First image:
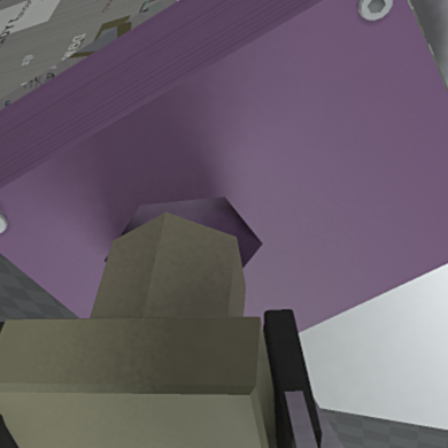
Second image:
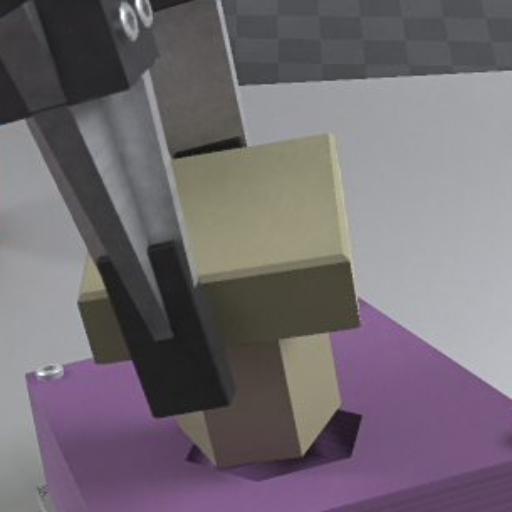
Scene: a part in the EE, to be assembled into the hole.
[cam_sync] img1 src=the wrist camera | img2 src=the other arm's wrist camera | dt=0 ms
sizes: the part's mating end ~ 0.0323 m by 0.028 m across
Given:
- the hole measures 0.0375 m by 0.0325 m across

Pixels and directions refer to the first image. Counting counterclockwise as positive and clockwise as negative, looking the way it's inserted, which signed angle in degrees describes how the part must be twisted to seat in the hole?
21°
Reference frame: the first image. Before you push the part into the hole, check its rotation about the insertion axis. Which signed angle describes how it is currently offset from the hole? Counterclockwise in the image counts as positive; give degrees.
-21°
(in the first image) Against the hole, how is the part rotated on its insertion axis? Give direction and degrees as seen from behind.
Clockwise 21°
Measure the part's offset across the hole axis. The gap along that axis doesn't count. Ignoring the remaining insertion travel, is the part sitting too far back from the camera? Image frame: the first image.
No.
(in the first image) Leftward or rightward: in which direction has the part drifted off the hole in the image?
Leftward
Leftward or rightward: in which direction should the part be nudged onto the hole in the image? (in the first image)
Rightward
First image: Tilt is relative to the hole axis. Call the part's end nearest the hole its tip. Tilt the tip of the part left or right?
Left
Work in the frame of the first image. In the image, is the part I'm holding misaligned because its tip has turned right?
Yes
